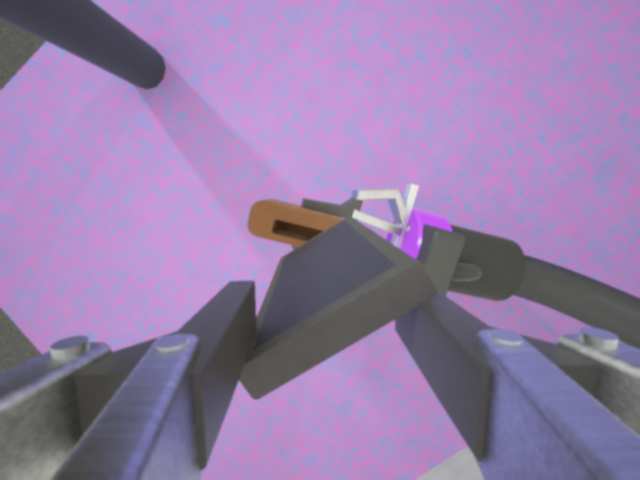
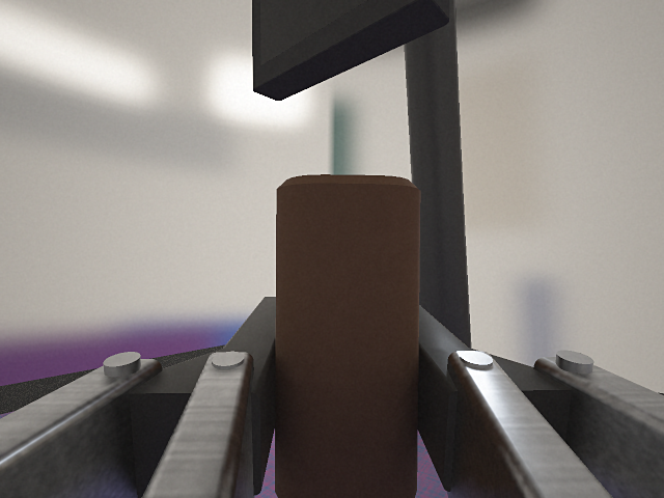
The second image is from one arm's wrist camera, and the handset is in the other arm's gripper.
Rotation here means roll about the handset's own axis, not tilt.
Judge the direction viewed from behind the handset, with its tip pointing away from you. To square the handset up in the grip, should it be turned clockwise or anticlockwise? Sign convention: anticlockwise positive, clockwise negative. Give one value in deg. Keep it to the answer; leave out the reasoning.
-31
